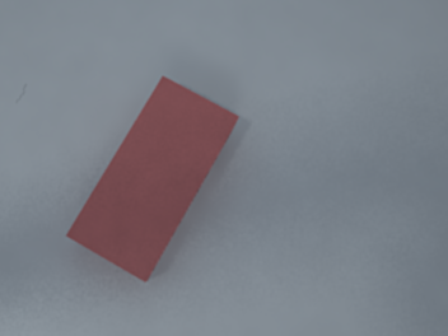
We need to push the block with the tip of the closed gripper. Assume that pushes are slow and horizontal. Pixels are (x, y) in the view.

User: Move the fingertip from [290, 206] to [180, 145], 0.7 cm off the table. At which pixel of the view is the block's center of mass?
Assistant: [155, 179]

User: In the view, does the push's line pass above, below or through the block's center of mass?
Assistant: Above it

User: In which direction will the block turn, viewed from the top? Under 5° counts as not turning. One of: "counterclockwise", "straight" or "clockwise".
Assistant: counterclockwise
